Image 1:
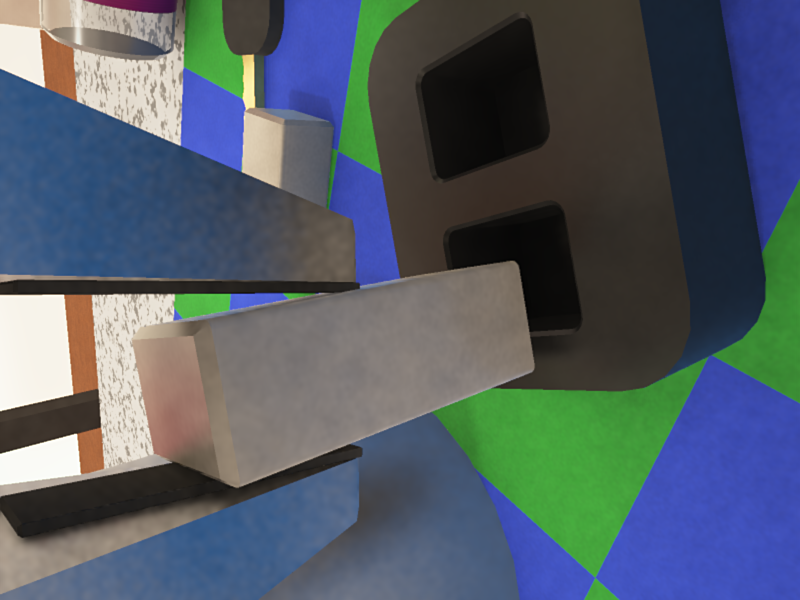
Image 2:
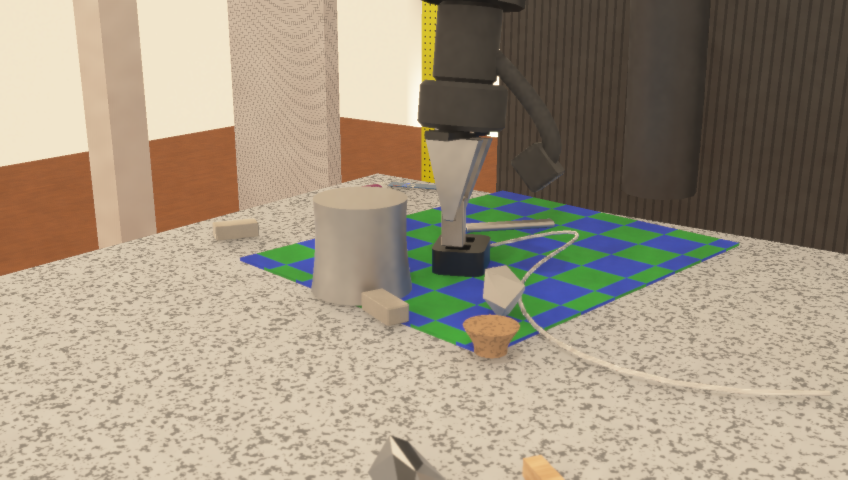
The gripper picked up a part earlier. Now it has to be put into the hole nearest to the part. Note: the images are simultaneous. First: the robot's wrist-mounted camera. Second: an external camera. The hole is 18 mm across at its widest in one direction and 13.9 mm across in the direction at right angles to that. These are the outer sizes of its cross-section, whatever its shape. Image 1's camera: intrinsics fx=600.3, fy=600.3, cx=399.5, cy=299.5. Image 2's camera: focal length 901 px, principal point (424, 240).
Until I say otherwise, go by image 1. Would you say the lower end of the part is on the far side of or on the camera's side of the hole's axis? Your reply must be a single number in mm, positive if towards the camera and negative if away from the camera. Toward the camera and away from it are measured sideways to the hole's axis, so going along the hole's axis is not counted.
-3.4
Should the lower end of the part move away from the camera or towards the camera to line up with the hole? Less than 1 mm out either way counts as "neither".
towards
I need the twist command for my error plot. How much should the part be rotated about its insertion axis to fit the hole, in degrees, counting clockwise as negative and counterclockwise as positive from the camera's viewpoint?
2°
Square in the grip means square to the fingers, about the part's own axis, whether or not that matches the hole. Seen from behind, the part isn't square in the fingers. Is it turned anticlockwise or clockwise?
anticlockwise
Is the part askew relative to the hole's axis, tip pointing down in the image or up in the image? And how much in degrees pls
up, 1°
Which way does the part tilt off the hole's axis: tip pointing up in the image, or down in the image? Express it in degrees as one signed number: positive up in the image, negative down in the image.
1
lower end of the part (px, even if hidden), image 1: (476, 318)
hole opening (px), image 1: (505, 276)
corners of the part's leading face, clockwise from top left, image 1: (427, 280), (518, 268), (533, 362), (441, 361)
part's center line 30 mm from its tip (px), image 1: (249, 380)
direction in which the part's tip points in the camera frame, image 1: [0.75, -0.16, 0.64]
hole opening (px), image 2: (458, 246)
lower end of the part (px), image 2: (453, 244)
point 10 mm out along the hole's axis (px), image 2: (458, 234)
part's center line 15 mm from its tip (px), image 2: (453, 225)
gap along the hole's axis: 2.9 mm
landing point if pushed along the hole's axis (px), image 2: (453, 248)
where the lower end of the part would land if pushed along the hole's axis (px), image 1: (492, 314)
